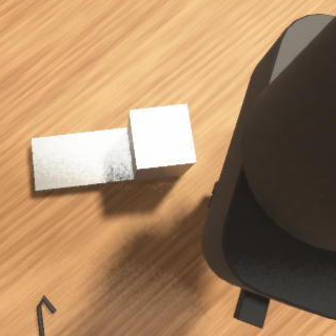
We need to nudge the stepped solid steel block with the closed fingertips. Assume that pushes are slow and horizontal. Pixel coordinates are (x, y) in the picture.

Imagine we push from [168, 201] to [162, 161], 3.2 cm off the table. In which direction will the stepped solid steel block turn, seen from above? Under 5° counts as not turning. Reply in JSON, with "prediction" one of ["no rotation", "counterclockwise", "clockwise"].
{"prediction": "counterclockwise"}

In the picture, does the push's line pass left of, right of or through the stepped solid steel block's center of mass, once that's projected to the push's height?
Right of it

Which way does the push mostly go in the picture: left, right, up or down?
up
